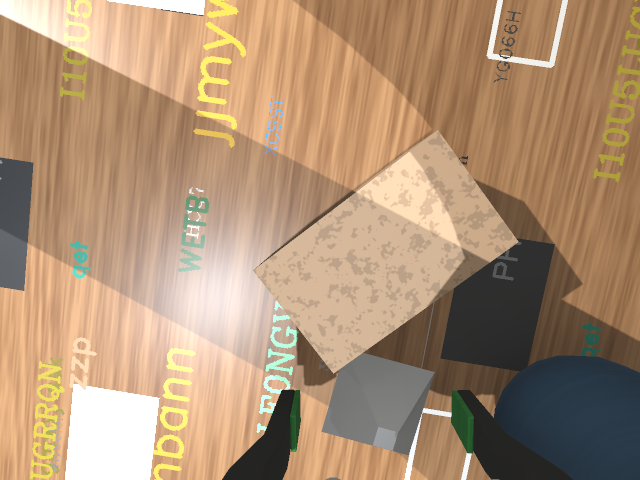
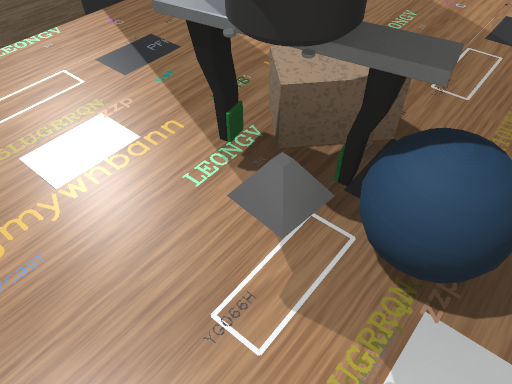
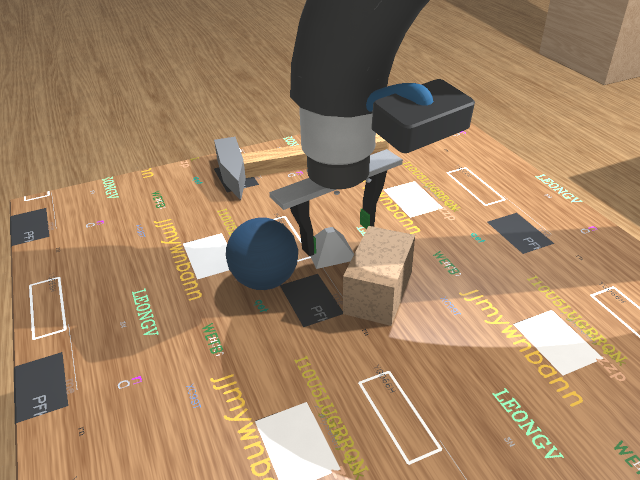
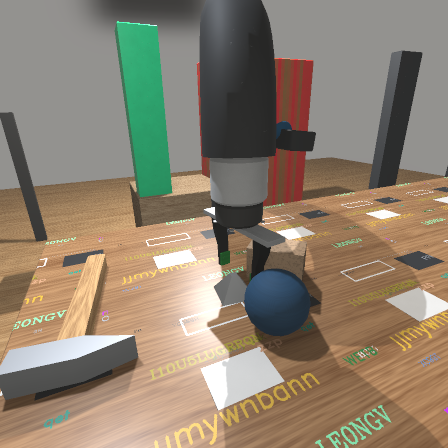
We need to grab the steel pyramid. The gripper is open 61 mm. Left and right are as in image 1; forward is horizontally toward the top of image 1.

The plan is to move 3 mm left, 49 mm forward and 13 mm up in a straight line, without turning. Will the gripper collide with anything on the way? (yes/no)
yes
